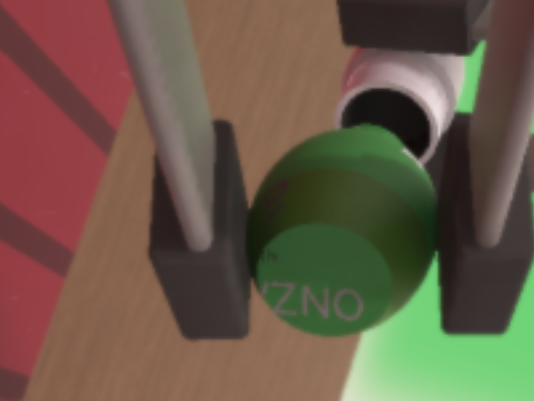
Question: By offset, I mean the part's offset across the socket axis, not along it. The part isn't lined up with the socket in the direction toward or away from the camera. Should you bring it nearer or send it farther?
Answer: Farther
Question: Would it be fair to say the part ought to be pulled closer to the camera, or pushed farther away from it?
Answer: pushed
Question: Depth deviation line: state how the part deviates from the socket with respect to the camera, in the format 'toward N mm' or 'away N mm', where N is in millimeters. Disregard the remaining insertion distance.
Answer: toward 5 mm
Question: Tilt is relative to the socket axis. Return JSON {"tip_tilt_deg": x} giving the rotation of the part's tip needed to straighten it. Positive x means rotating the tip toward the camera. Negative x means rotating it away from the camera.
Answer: {"tip_tilt_deg": 13}
